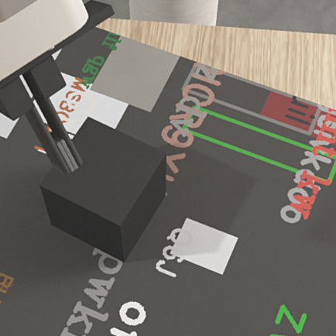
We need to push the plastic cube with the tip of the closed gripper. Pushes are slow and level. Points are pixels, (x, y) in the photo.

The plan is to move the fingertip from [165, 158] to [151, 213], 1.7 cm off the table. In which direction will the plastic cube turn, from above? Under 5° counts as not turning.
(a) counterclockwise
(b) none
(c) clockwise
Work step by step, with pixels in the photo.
In the photo, it goes mostly down.
The center of mass is at [106, 190]. Projected to the push's height, it's at [107, 200].
The push's line passes right of the center of mass.
Pushing down, right of the center of mass, turns it clockwise.
Answer: c
